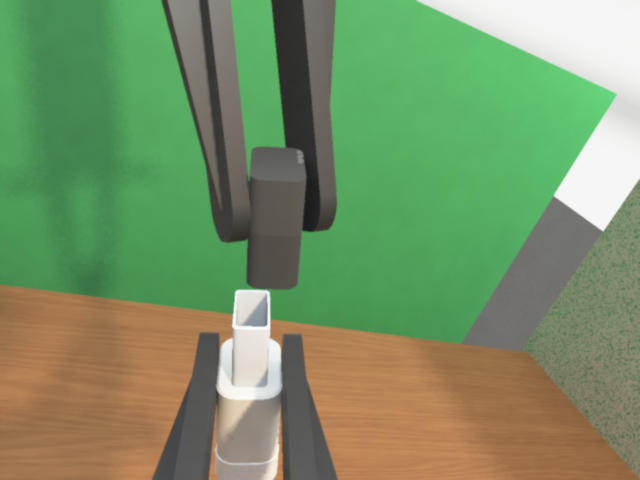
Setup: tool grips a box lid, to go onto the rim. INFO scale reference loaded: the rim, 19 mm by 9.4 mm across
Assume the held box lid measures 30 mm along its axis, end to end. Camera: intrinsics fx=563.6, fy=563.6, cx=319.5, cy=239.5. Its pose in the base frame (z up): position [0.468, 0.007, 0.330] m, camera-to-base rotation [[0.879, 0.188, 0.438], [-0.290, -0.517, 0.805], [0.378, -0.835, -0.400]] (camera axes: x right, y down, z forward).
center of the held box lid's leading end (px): (272, 266)
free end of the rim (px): (252, 308)
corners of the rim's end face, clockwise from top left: (235, 289), (269, 290), (270, 329), (232, 329)
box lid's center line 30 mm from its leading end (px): (277, 163)
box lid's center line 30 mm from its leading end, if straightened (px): (277, 160)
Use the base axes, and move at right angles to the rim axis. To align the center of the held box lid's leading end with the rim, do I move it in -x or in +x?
-x
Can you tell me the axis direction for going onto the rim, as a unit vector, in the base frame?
[0.29, -0.10, -0.95]
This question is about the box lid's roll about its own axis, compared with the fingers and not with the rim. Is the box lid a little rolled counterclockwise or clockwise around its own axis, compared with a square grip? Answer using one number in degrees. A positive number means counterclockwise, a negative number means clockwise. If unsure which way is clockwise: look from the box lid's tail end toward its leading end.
-21
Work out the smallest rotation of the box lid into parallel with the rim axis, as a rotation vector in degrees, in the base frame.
[-3, 1, -1]
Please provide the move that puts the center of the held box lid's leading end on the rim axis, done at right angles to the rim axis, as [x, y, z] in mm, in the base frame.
[-6.7, -7.6, -1.3]
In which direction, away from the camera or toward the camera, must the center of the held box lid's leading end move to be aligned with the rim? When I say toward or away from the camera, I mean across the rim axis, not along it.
toward
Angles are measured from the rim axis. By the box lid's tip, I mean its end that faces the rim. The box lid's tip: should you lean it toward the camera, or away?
toward
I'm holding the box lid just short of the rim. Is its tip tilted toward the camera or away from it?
Away from the camera.
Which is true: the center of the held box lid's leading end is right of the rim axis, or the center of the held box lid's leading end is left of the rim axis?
right
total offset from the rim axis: 10.2 mm
